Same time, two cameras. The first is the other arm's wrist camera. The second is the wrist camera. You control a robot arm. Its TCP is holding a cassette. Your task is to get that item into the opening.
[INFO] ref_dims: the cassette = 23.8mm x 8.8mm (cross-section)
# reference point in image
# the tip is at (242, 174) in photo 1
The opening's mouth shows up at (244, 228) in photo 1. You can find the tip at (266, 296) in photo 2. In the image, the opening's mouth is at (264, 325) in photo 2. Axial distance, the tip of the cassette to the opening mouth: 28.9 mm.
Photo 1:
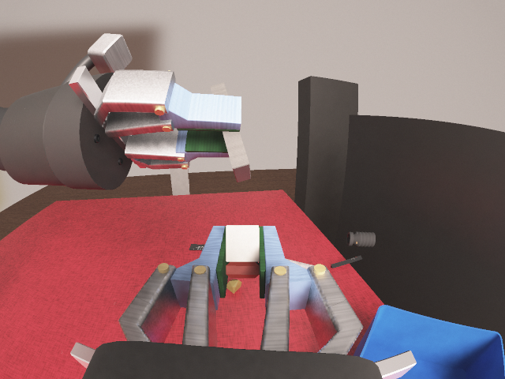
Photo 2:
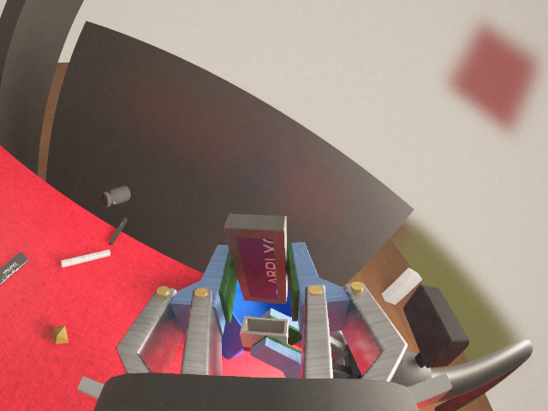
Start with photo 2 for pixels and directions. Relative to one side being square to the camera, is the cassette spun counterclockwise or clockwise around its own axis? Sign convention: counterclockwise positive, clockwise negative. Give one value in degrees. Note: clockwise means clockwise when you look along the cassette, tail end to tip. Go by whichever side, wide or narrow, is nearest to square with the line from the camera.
-15.5
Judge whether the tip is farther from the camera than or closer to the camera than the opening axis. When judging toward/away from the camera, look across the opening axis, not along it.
closer
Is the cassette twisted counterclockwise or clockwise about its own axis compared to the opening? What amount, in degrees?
1.1 degrees clockwise
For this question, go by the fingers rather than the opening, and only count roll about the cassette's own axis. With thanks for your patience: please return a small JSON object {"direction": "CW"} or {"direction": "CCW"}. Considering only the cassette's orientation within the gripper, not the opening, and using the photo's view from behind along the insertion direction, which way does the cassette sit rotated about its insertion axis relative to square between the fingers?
{"direction": "CW"}
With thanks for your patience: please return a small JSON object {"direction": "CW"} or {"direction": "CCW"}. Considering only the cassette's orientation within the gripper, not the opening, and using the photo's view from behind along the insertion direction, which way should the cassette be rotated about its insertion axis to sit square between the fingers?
{"direction": "CCW"}
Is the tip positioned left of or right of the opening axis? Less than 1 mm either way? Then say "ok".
right
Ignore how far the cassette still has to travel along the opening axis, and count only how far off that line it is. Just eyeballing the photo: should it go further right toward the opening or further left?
It should go further left.
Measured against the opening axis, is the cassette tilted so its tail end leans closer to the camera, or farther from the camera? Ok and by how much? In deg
15.8 degrees closer
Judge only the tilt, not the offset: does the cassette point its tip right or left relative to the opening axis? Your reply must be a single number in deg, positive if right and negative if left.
2.7
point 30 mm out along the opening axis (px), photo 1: (244, 174)
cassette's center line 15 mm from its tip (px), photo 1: (235, 150)
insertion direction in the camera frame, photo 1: [0.01, 0.96, -0.27]
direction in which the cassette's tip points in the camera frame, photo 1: [0.28, 0.92, -0.26]
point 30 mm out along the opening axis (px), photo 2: (261, 293)
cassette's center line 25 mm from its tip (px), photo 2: (262, 271)
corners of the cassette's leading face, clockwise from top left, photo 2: (247, 288), (286, 291), (285, 303), (245, 300)
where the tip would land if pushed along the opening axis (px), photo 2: (268, 327)
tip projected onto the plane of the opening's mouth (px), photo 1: (242, 227)
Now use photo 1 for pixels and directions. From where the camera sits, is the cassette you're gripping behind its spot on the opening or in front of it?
In front
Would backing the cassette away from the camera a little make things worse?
No
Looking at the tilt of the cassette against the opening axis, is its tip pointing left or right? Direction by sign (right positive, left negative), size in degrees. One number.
16.0
